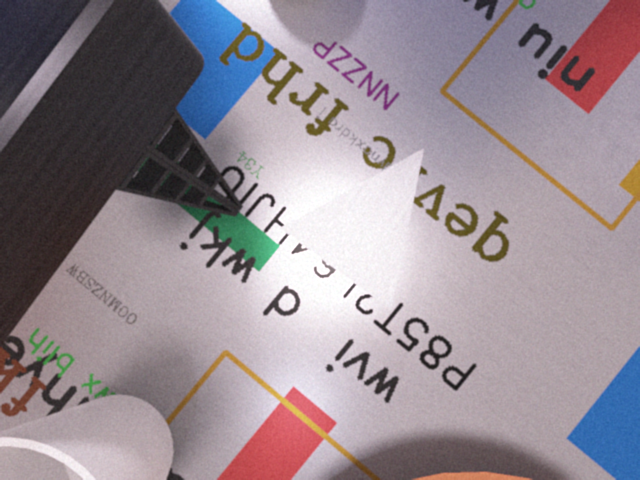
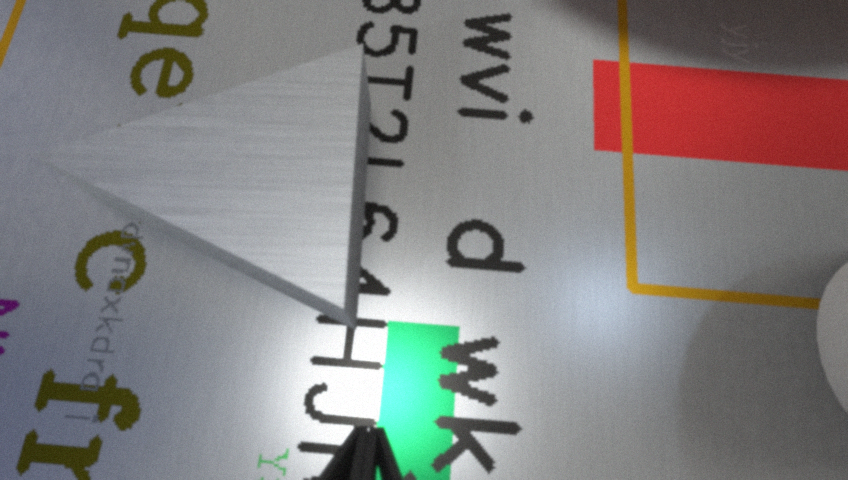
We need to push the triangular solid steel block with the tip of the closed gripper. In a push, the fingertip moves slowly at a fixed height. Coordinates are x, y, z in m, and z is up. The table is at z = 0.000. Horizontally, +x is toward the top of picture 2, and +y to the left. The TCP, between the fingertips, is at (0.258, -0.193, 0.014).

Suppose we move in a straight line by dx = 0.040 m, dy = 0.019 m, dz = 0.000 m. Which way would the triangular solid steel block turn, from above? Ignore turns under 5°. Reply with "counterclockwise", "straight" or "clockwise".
counterclockwise

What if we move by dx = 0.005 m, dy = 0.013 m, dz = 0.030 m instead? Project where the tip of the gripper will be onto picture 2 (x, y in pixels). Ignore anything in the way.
(281, 415)

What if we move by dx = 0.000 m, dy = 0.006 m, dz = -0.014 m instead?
(349, 441)
